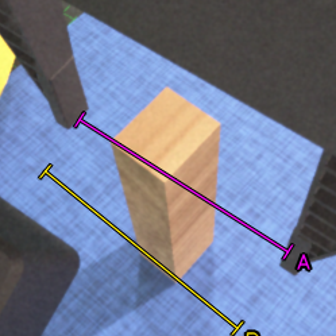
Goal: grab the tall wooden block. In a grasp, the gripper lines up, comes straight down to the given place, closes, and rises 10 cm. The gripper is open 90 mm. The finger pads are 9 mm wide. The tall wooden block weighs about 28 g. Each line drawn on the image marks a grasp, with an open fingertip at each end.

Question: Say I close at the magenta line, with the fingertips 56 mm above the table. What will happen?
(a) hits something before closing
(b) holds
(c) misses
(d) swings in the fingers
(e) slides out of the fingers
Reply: b
